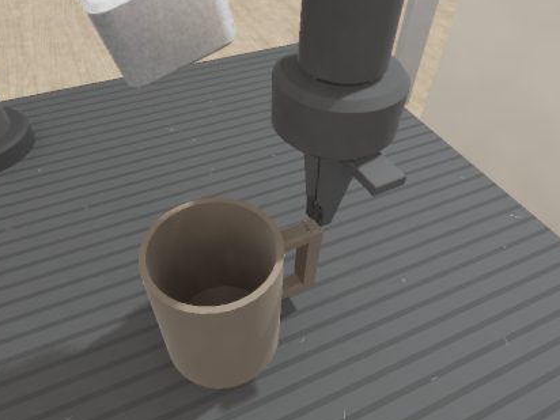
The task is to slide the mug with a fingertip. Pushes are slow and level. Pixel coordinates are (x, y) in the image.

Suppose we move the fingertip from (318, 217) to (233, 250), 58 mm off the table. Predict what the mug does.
It slides, and turns counterclockwise by about 5° (seen from above).
